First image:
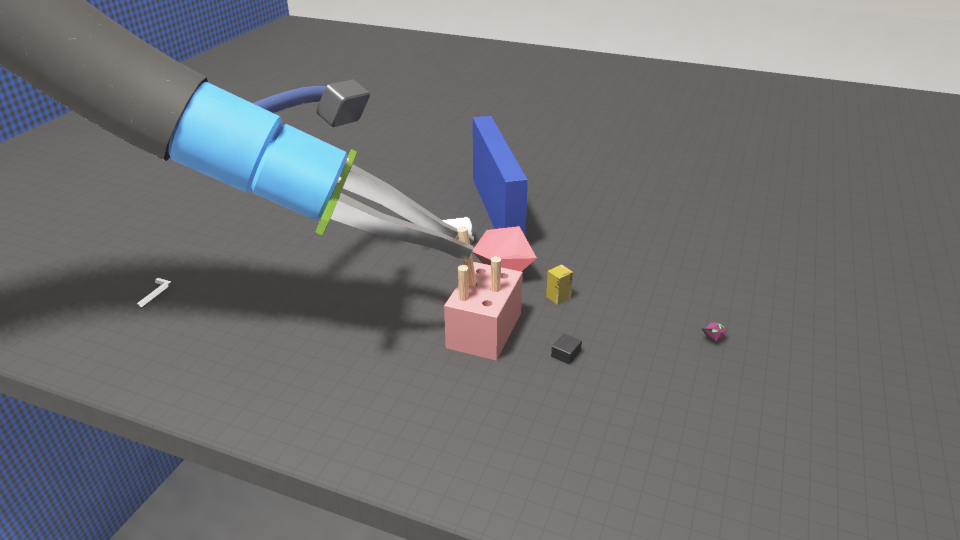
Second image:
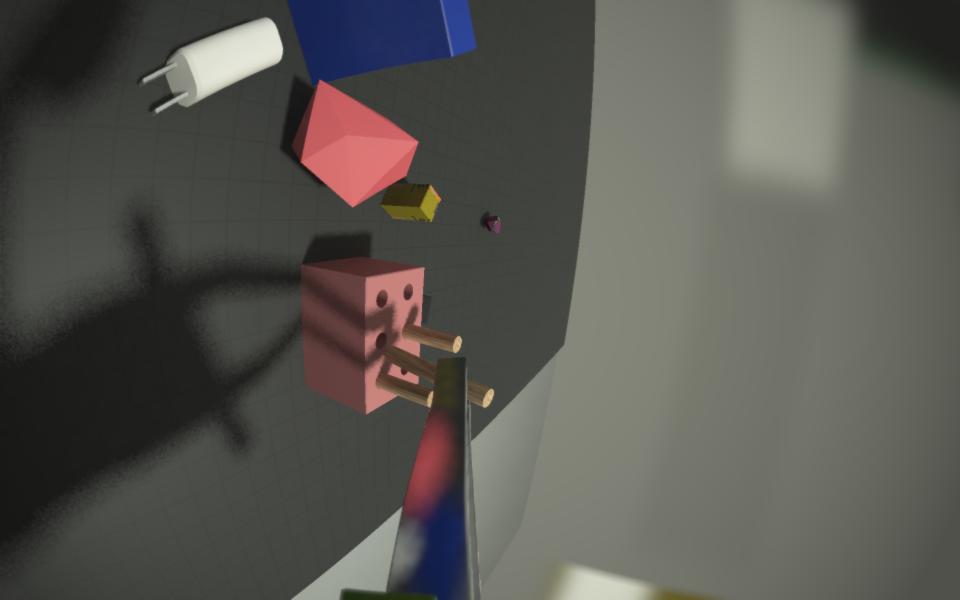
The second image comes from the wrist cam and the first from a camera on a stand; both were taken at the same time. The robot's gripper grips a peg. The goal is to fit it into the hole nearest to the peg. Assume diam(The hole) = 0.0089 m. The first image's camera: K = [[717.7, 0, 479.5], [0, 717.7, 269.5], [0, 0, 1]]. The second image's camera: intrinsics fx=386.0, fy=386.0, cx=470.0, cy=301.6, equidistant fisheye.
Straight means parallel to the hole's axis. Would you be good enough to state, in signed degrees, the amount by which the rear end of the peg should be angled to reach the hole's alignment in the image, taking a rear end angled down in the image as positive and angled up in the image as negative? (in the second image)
-6°
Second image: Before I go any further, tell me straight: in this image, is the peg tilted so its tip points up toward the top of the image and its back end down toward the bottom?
Yes
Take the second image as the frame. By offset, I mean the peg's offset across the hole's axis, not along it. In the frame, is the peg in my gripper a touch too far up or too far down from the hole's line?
down
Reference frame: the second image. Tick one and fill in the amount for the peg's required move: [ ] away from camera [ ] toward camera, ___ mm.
Toward camera, 4.0 mm
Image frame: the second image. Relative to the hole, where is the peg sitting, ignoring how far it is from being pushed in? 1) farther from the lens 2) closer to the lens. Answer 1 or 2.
1
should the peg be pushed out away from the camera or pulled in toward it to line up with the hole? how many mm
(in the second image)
pulled in toward the camera, 4.0 mm
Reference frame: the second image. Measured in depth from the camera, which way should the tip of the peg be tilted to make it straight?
Toward the camera
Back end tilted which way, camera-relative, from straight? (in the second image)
Toward the camera.
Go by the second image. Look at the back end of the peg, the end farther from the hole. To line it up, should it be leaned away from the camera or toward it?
Away
